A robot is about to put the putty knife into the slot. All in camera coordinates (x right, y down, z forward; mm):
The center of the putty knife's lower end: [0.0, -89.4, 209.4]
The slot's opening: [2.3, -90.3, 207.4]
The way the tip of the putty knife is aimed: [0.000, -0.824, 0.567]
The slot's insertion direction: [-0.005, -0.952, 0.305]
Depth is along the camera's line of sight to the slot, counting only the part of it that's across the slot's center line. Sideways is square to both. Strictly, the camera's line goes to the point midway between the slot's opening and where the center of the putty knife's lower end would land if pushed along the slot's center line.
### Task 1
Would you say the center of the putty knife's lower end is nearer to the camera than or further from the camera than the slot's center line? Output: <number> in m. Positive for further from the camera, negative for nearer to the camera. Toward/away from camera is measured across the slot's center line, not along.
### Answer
0.0022

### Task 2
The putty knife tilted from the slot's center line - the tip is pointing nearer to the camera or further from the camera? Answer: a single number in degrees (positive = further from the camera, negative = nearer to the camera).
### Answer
17

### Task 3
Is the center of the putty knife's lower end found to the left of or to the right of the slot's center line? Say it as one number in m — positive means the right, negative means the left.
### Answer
-0.0023

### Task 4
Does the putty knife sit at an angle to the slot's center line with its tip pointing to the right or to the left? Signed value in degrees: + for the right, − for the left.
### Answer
0
